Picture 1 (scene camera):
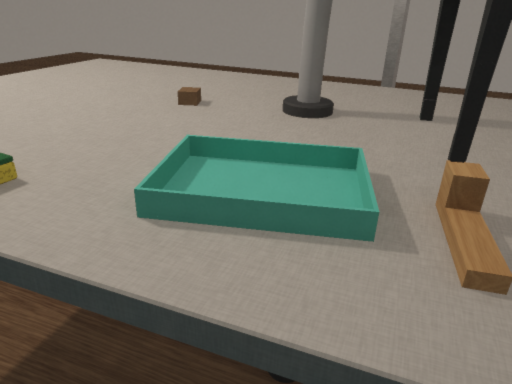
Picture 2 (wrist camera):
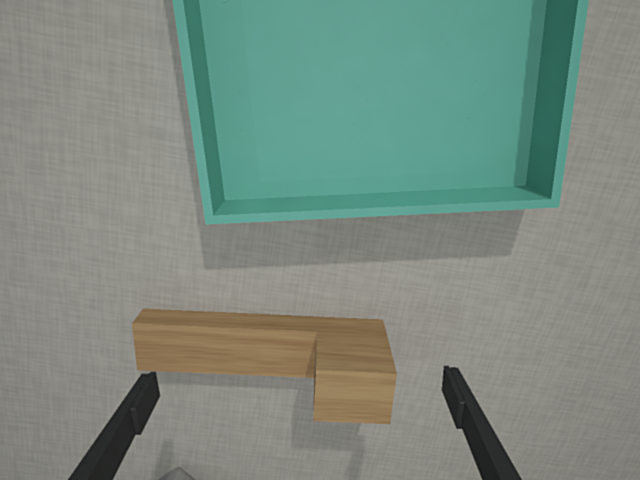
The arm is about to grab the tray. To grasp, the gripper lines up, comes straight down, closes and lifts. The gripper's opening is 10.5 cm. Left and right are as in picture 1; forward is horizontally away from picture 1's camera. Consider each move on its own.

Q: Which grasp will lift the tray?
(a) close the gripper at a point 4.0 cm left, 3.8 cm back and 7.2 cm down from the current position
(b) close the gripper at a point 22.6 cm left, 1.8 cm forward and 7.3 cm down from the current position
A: (b)

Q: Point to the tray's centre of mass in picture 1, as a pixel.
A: (263, 184)
